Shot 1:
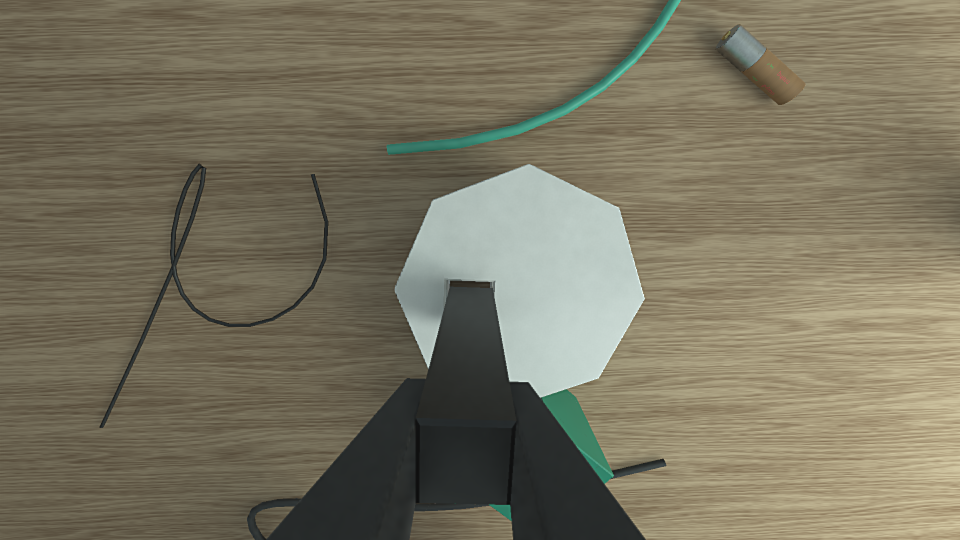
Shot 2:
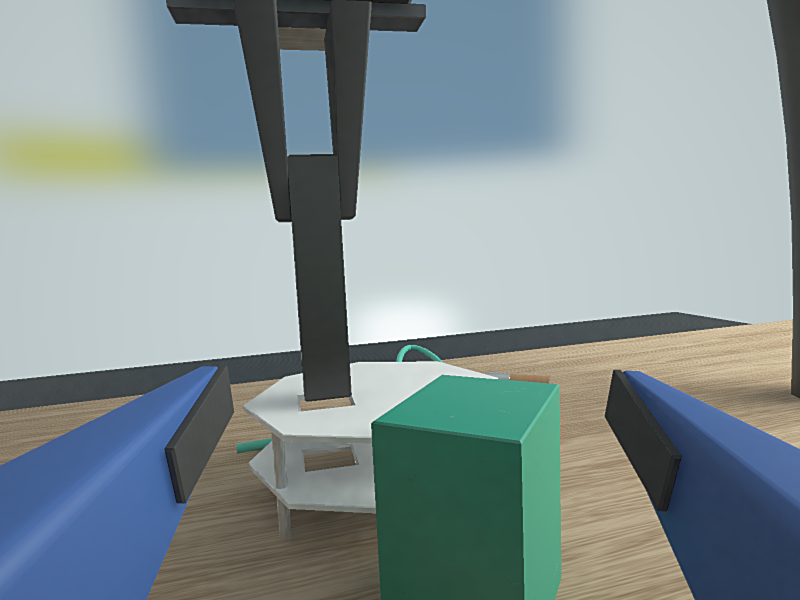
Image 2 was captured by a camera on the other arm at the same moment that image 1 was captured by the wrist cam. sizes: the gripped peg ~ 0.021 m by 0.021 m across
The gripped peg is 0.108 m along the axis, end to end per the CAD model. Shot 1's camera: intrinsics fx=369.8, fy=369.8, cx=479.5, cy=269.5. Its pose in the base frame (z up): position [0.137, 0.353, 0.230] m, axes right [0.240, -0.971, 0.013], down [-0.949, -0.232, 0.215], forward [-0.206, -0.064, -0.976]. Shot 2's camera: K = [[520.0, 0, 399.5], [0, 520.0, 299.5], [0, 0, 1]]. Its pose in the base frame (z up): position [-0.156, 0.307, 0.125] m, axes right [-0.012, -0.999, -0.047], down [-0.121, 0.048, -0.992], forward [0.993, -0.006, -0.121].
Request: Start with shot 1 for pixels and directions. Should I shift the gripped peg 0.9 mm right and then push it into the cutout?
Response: Not yet. That move goes the wrong way. Move the gripped peg 0.9 mm left. Then guide it straight in.
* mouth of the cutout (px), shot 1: (468, 304)
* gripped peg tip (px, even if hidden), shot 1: (470, 307)
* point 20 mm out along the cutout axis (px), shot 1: (468, 317)
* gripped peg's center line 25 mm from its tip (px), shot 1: (469, 325)
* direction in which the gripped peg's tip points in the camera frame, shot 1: [-0.01, -0.22, 0.98]
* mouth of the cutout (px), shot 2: (325, 400)
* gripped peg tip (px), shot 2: (326, 393)
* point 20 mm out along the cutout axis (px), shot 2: (322, 358)
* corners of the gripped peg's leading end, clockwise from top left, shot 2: (305, 390), (345, 385), (349, 397), (307, 401)
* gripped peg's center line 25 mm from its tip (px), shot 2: (323, 340)
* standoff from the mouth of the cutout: 3.3 mm
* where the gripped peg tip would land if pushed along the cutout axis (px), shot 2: (327, 400)
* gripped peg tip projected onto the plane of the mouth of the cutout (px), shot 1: (470, 305)
